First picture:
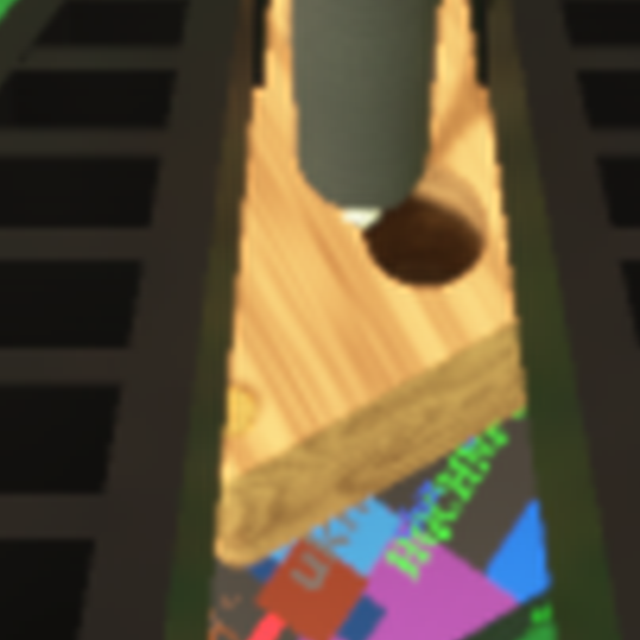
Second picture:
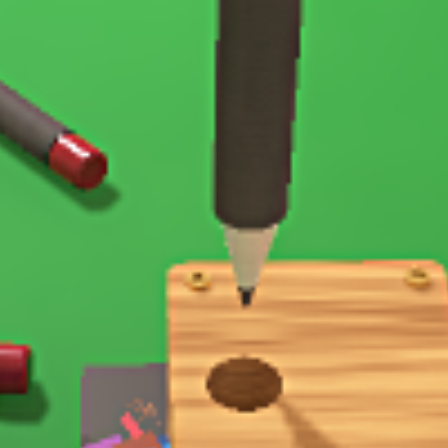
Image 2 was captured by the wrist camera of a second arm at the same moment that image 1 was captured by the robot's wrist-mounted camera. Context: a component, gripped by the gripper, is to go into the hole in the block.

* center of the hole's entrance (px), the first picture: (424, 226)
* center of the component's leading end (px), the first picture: (361, 223)
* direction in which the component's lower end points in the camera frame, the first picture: [0.00, 0.49, 0.87]
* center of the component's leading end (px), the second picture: (245, 305)
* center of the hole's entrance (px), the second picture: (244, 384)
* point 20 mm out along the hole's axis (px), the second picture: (248, 297)
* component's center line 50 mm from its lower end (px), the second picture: (257, 48)
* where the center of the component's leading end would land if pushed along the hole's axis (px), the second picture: (243, 353)
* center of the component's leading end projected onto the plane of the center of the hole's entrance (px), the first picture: (361, 259)
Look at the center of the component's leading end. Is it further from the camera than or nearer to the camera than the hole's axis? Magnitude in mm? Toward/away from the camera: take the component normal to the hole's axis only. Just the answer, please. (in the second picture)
further, 7.4 mm
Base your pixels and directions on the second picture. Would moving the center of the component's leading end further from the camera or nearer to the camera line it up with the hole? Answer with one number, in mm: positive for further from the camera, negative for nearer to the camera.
-7.4
